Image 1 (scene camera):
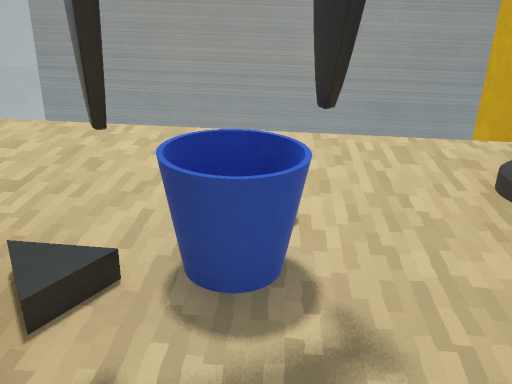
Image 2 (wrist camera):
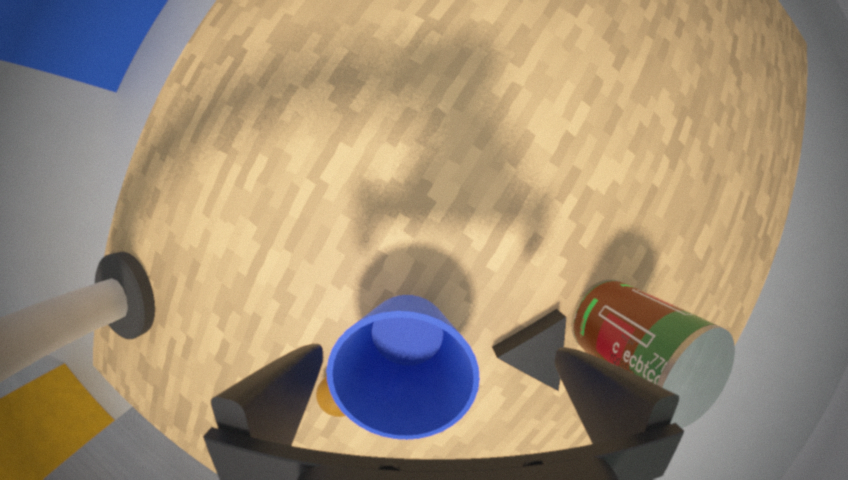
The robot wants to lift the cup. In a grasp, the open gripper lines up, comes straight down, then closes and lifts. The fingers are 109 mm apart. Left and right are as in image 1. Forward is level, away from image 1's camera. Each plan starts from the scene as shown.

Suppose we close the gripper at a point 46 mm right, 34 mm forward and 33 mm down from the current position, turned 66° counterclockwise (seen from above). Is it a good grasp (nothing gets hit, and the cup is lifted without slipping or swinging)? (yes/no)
no

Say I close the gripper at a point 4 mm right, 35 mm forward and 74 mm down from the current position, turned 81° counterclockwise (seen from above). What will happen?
It's held firmly, and lifts cleanly.

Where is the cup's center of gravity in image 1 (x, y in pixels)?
[233, 215]

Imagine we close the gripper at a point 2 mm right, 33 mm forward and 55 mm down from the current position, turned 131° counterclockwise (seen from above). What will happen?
It's held firmly, and lifts cleanly.

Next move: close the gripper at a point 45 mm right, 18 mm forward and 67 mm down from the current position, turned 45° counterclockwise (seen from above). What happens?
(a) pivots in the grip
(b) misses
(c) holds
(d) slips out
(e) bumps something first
d

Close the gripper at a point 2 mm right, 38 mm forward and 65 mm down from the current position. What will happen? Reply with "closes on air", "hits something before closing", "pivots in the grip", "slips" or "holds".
holds

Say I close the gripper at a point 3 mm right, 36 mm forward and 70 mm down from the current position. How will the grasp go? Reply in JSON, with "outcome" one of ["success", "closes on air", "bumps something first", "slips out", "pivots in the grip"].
{"outcome": "success"}

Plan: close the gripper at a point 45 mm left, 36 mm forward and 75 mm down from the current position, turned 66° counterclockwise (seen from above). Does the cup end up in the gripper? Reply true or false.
false

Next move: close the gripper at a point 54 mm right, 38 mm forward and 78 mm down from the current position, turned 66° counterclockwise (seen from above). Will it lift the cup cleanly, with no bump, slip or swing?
No.

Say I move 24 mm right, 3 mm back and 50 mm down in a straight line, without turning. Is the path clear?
Yes
